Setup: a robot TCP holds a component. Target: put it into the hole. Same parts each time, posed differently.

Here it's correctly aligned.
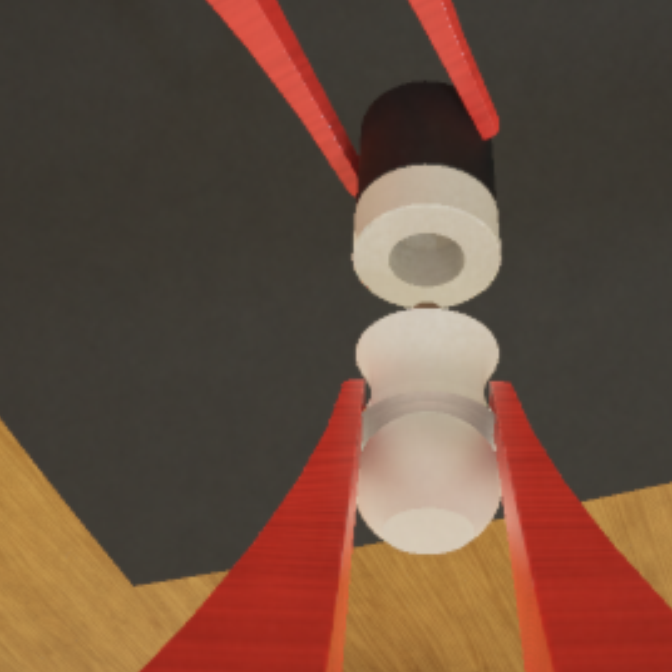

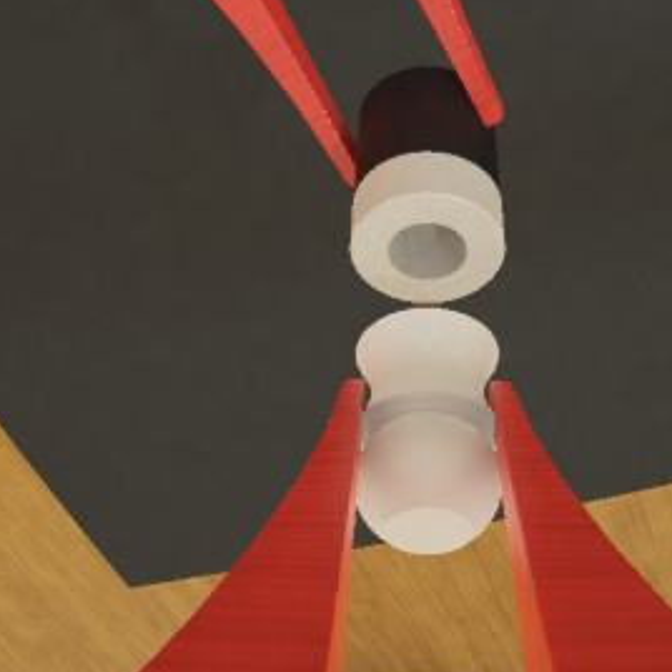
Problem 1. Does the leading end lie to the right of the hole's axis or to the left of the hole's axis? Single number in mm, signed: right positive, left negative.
0
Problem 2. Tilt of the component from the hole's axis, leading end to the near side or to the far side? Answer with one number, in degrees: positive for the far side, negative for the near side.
0
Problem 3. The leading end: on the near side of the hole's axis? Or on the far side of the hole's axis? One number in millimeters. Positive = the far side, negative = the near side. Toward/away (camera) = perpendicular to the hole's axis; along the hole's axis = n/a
6
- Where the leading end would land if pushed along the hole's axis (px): (426,278)

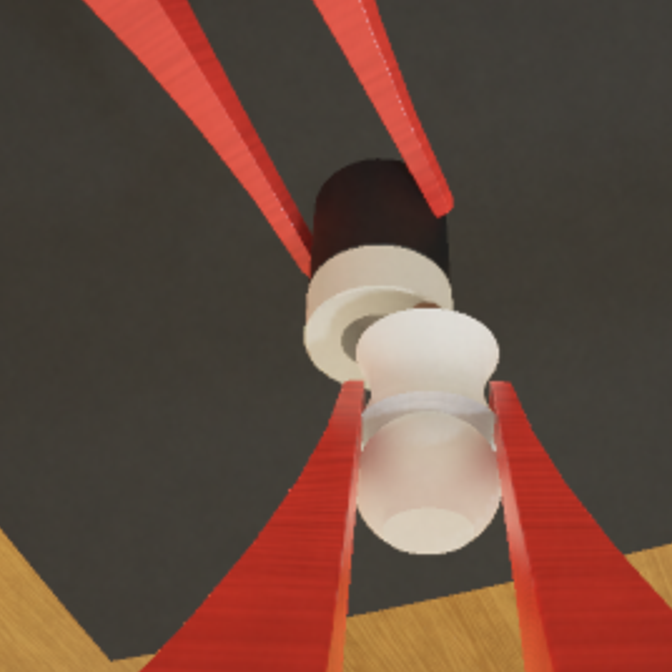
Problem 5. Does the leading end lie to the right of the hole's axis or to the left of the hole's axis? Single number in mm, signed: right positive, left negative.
8
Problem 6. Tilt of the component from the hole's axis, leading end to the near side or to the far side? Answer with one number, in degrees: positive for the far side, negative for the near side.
-4
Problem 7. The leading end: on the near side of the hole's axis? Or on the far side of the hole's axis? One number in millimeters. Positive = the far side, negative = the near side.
-8
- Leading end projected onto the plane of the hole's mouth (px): (426,308)

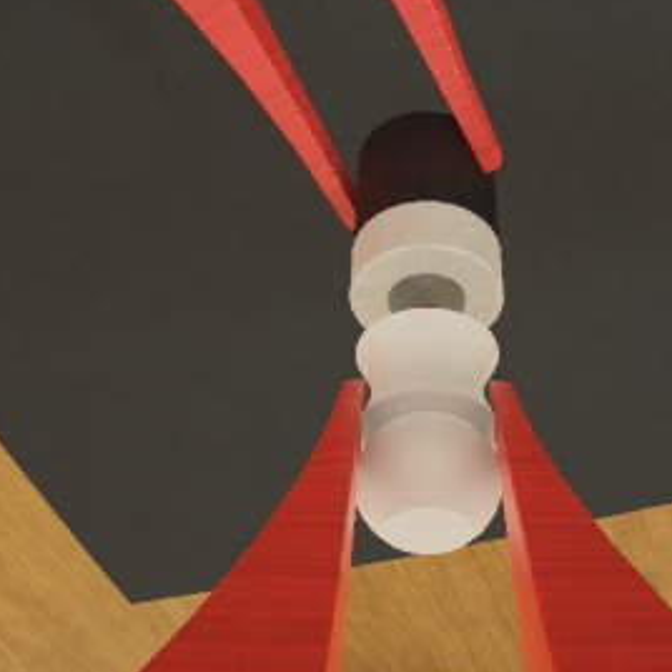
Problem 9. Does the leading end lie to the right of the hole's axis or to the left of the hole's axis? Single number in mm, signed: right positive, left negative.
0
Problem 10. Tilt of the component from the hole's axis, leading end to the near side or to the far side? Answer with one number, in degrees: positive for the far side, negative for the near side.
0
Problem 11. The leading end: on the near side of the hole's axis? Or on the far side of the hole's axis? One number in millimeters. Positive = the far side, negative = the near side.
0
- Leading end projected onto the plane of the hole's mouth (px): (426,300)

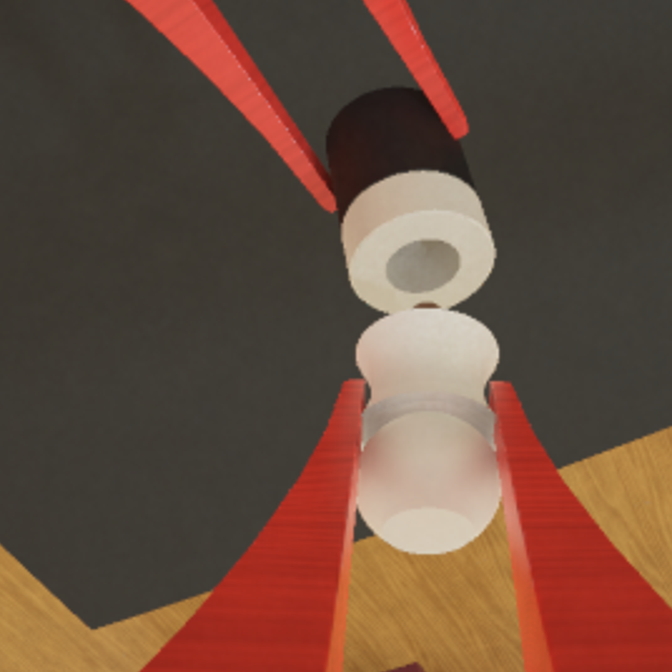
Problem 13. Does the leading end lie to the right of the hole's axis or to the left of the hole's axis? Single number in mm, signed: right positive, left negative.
-1
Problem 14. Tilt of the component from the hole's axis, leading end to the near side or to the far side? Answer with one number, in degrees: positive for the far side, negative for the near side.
2
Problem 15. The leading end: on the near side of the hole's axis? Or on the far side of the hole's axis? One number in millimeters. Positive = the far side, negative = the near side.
-1
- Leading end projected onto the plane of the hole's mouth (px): (415,264)

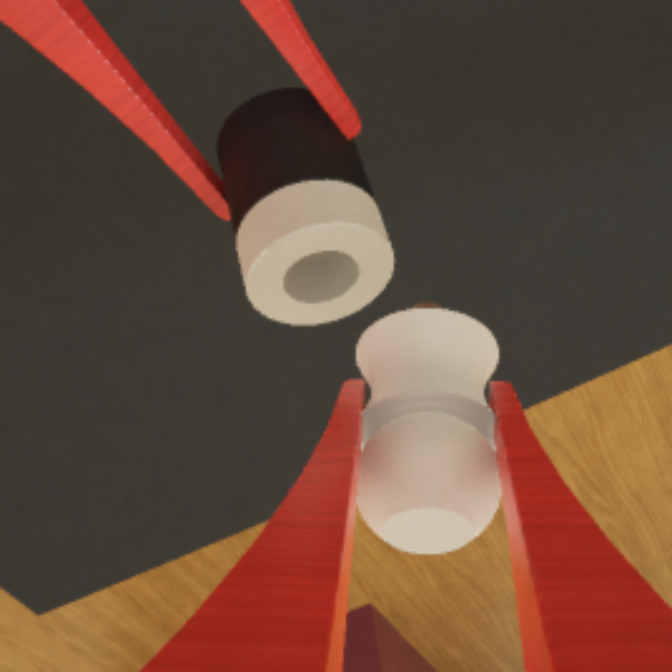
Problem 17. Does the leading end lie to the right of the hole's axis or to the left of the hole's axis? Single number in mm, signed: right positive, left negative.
15
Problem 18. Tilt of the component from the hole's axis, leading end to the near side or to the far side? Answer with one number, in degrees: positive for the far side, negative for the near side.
7
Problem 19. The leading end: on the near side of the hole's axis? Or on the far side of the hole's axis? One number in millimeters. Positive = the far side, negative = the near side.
3
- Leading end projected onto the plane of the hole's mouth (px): (409,263)

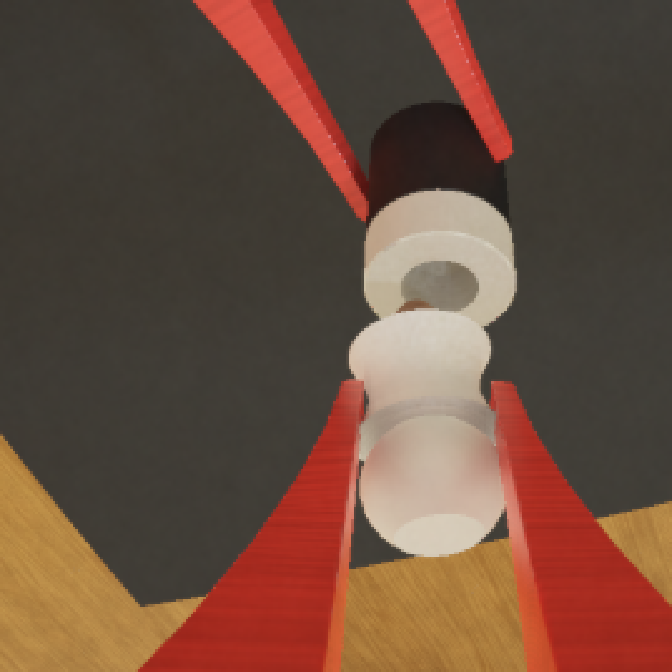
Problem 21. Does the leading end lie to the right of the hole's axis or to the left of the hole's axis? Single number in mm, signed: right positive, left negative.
-4
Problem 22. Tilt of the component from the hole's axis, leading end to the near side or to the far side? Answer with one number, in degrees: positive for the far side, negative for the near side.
-3
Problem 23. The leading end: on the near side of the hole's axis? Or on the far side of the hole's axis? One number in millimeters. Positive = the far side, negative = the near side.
0
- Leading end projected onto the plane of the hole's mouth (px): (415,287)

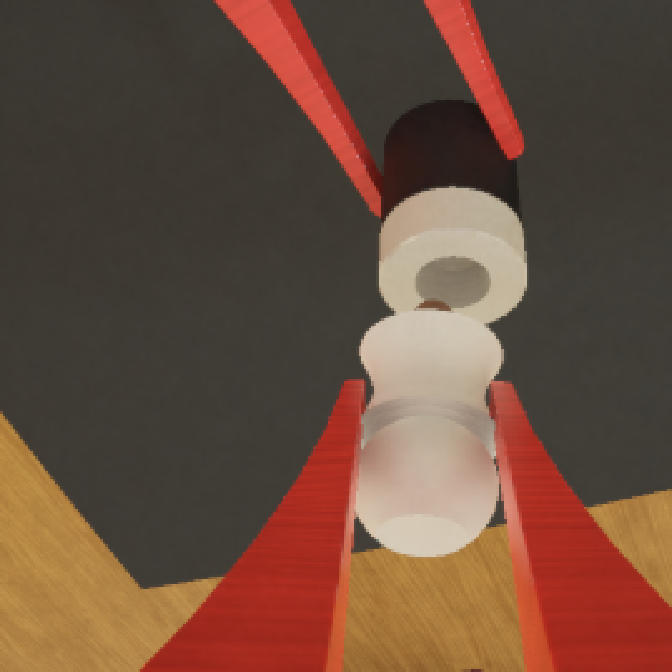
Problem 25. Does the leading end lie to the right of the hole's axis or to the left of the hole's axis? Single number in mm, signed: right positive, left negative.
-3
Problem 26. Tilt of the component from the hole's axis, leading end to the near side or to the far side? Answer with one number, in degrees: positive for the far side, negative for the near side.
-2
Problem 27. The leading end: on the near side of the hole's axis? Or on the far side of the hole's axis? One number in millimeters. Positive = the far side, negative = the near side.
-3
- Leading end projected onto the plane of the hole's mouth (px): (433,271)
